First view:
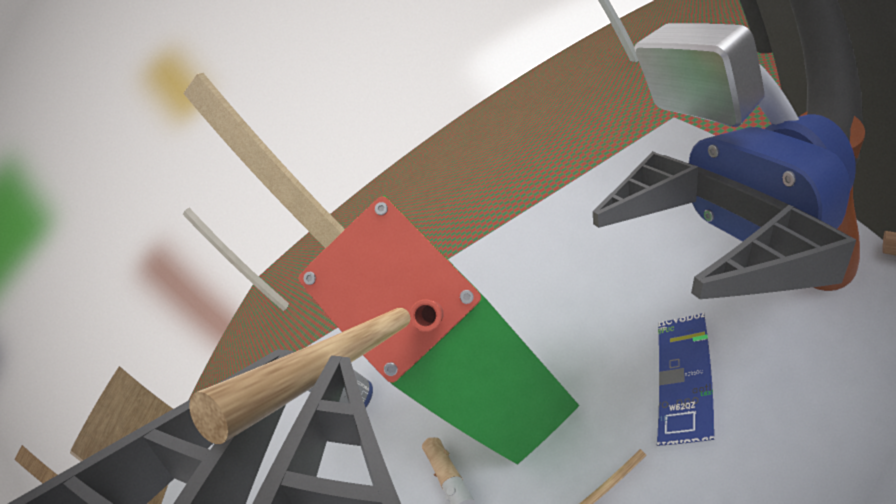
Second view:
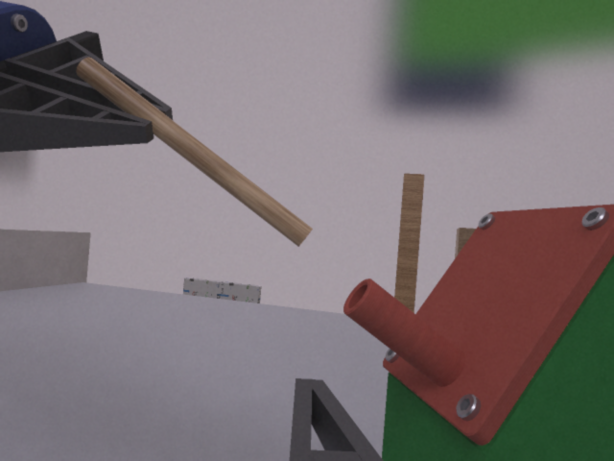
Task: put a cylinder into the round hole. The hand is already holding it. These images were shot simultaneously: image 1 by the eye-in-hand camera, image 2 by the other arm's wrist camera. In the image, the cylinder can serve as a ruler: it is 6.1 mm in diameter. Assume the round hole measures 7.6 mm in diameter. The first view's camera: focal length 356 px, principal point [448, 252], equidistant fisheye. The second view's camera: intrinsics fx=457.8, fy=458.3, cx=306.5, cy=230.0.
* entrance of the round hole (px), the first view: [425, 315]
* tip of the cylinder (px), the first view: [400, 318]
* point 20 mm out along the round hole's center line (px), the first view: [420, 317]
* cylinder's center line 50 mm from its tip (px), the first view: [315, 363]
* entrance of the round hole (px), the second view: [356, 295]
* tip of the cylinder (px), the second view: [305, 237]
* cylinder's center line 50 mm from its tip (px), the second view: [157, 123]
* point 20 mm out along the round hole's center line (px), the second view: [296, 248]
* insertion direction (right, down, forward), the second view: [0.77, 0.61, 0.15]
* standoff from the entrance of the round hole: 19.0 mm
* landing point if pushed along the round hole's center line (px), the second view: [360, 280]
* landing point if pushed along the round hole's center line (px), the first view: [408, 316]

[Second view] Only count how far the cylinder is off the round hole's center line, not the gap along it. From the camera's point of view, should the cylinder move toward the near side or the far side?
Toward the near side.

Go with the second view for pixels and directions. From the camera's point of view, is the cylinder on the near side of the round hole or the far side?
The far side.

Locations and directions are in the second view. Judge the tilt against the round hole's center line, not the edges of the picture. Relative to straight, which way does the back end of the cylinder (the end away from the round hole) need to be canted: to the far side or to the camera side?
Camera side

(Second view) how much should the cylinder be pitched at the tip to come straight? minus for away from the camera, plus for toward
-11°

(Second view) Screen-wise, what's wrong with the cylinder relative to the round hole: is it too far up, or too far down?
It's too far up on the screen.

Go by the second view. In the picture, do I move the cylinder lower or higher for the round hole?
Move it lower in the picture.
